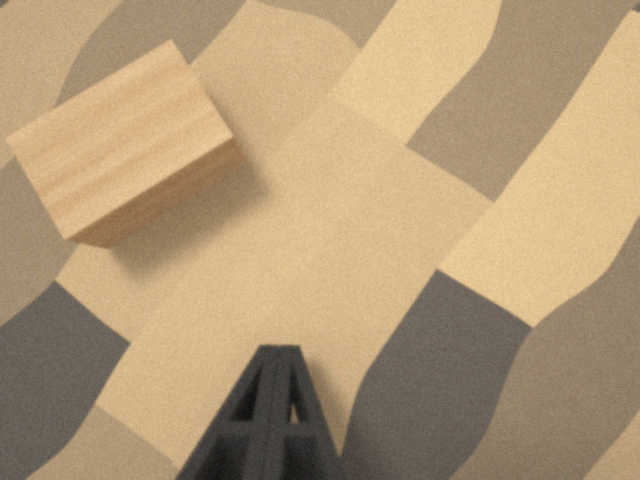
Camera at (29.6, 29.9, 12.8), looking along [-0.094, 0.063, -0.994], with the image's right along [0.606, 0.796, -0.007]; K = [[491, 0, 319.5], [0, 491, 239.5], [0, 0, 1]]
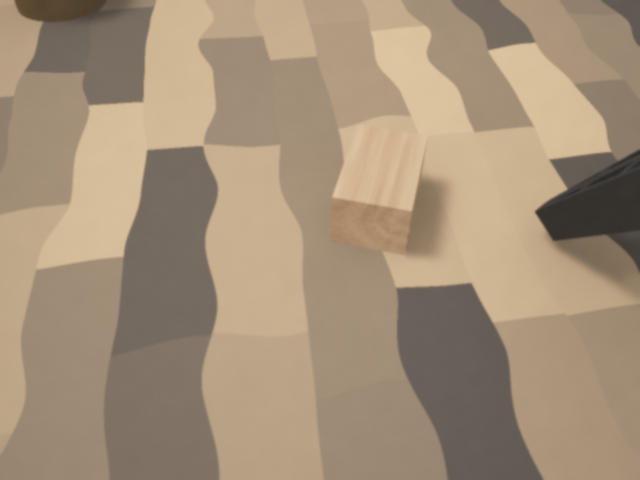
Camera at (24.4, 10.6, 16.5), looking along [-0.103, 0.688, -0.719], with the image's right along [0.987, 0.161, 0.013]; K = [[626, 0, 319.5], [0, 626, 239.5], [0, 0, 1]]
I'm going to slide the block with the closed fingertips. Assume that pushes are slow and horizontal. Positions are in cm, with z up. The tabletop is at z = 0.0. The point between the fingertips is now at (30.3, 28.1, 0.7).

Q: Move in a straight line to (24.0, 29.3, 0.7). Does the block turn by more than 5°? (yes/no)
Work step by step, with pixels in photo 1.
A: The push goes from (280, 364) to (172, 134).
In photo 1, it goes mostly up.
The center of mass is at (137, 151). Projected to the push's height, it's at (142, 155).
The push's line passes right of the center of mass.
Pushing up, right of the center of mass, turns it counterclockwise.
Answer: yes

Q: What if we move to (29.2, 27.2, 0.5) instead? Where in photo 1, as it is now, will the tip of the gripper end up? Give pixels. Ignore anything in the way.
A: (226, 351)

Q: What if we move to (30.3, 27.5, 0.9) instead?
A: (260, 381)

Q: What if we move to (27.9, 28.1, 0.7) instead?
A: (222, 285)
